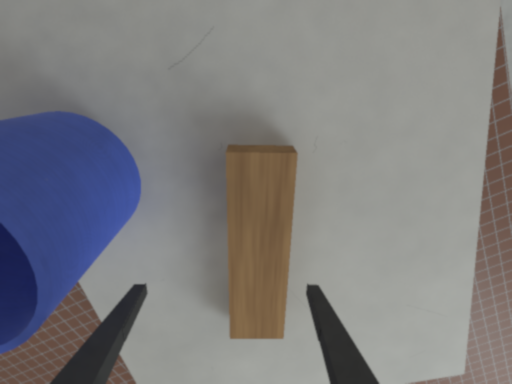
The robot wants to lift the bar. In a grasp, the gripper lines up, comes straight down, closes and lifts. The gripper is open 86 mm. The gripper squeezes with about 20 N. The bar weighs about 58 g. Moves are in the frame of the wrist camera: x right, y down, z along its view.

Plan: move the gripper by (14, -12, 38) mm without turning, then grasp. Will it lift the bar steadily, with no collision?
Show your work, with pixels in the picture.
Open fingertips: (189, 251) and (317, 252)
Their height above the table: 5 mm
Way in: clear.
The fingers overlap it by 13 mm from their tips.
Width at the pads: 38 mm
Once gripped, the pads press on it head-on.
Weight: about 58 g
Center of mass: (258, 251), 3 mm horizontally from the middle of where it's gripped
The pads can hold that.
Answer: Yes

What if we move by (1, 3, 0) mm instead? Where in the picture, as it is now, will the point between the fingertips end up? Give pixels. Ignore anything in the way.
(230, 293)

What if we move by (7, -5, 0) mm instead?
(239, 279)

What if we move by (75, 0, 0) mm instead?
(365, 288)

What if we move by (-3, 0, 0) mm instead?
(221, 288)
